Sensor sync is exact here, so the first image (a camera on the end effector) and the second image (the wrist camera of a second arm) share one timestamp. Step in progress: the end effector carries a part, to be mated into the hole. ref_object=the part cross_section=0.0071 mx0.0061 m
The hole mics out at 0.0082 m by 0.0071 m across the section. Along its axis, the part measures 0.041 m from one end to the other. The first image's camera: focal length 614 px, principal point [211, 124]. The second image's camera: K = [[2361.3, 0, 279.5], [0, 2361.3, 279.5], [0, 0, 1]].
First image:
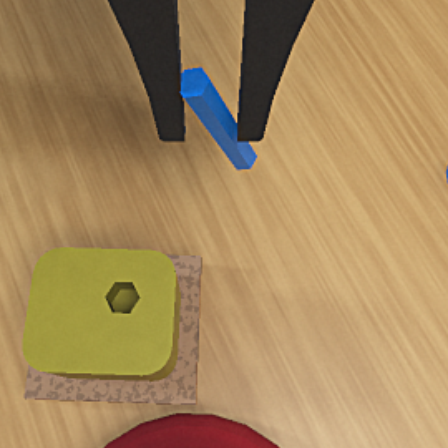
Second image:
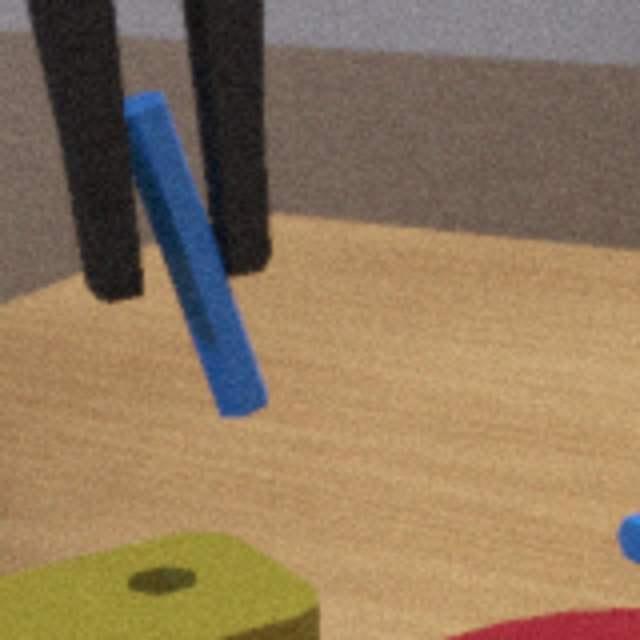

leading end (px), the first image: [243, 157]
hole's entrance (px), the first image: [122, 297]
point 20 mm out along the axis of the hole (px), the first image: [109, 280]
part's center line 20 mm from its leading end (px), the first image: [222, 126]
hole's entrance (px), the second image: [162, 580]
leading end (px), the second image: [244, 404]
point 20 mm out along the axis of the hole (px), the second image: [148, 401]
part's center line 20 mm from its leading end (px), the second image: [193, 263]
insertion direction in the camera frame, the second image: [0.06, 0.96, 0.27]
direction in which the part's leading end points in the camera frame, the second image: [0.30, 0.87, 0.40]
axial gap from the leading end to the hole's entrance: 4.6 mm
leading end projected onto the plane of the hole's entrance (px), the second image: [246, 439]
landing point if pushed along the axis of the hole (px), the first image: [242, 164]
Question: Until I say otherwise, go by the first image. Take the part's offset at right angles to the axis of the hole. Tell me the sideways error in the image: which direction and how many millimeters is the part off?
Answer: Right, 33.6 mm
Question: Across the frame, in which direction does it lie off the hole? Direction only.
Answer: right
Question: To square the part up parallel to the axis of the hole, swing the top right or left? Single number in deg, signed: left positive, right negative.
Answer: -16
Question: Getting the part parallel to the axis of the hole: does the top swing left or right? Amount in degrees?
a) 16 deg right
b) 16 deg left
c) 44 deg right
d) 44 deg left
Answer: a
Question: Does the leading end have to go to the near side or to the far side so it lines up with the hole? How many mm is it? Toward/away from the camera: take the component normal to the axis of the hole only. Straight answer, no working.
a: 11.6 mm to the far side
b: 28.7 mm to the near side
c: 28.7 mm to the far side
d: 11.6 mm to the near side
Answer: b
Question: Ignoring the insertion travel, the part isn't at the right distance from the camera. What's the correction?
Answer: Bring it closer to the camera.
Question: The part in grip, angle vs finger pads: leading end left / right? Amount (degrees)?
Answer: 17 deg right
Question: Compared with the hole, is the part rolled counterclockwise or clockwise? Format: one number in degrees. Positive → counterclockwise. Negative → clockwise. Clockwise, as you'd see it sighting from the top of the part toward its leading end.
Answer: 2
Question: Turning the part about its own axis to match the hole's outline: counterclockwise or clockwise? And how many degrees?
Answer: 2 deg clockwise
